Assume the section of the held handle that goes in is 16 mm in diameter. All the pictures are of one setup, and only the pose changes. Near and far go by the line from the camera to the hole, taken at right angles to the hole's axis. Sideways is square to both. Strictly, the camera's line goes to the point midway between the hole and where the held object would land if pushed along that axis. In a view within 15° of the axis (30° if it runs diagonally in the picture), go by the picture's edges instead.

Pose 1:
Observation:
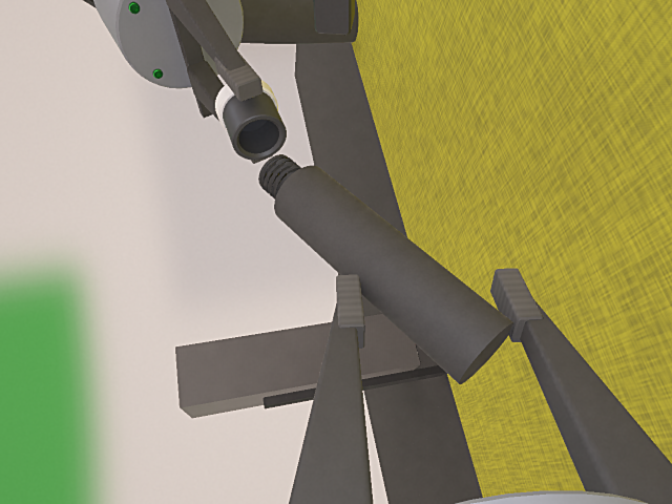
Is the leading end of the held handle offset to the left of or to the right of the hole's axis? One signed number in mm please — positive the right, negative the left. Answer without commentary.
+0.2
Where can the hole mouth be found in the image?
(260, 139)

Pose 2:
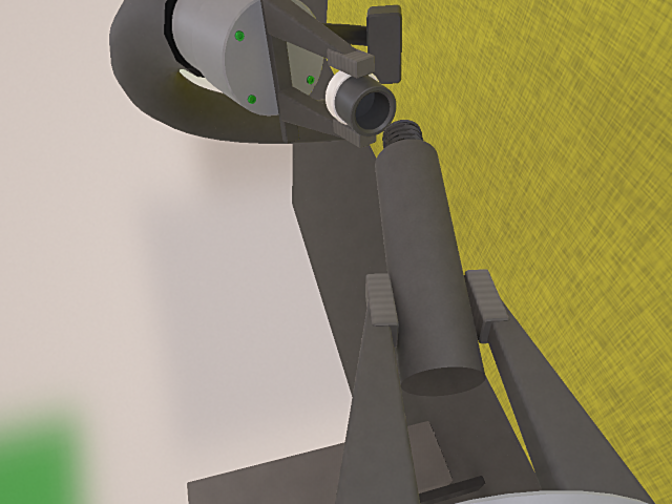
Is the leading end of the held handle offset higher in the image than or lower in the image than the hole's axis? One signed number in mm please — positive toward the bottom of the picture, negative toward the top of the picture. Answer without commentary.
-0.1
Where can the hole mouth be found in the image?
(374, 112)

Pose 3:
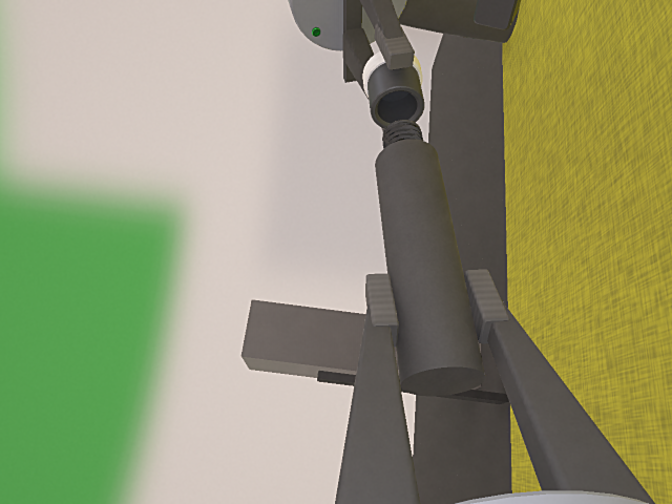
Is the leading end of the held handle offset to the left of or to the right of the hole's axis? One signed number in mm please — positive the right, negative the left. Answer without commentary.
0.0
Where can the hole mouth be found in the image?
(397, 109)

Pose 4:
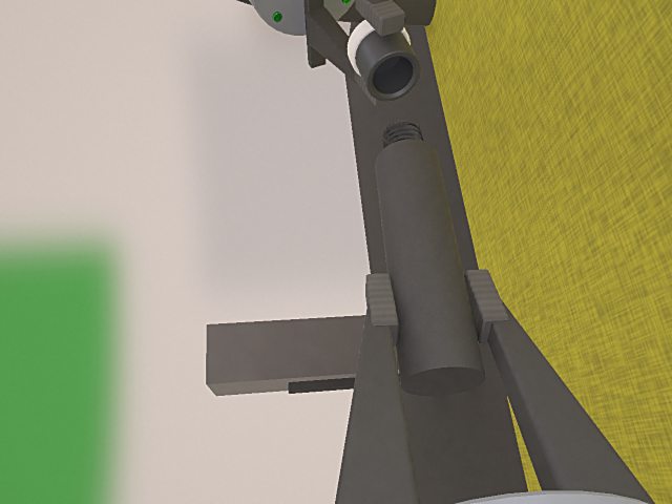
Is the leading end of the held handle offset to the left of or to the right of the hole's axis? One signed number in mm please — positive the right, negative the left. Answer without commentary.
-7.1
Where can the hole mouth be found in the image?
(393, 77)

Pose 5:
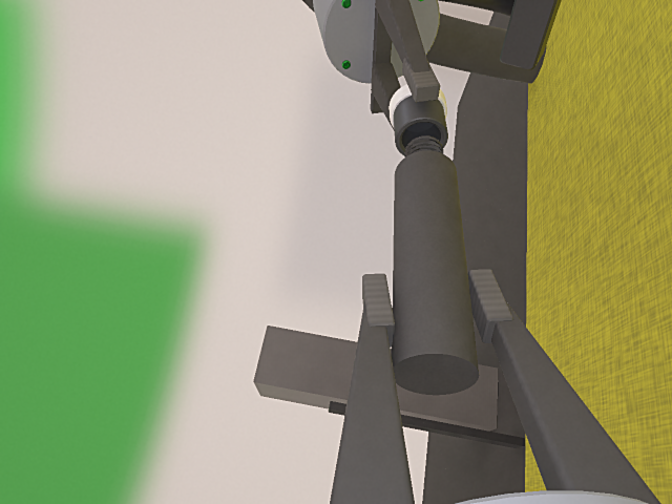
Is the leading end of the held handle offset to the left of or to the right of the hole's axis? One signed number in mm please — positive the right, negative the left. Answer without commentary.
+0.4
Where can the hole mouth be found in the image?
(421, 140)

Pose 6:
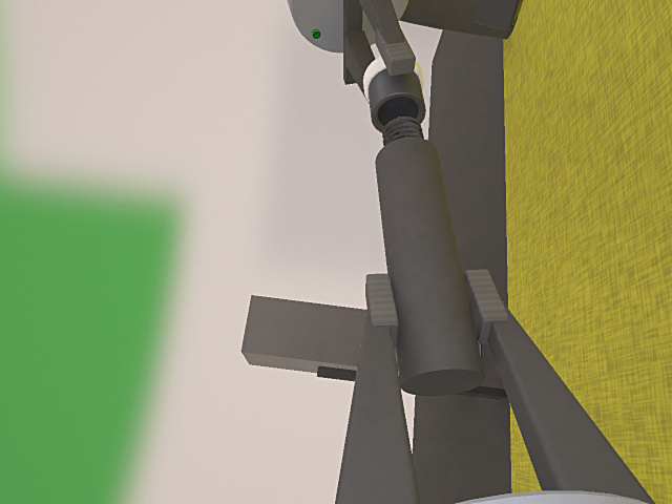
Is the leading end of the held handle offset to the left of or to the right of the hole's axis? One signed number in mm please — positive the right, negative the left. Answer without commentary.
+0.4
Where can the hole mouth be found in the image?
(398, 115)

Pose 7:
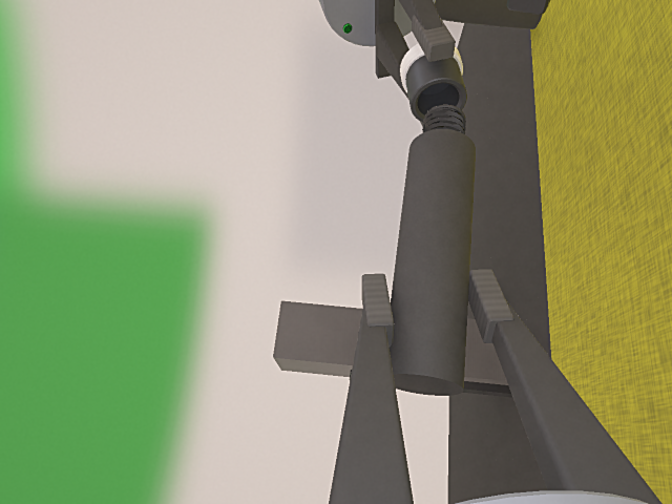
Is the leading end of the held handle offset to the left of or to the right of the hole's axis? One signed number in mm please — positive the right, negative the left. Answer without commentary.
+0.8
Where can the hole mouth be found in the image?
(438, 102)
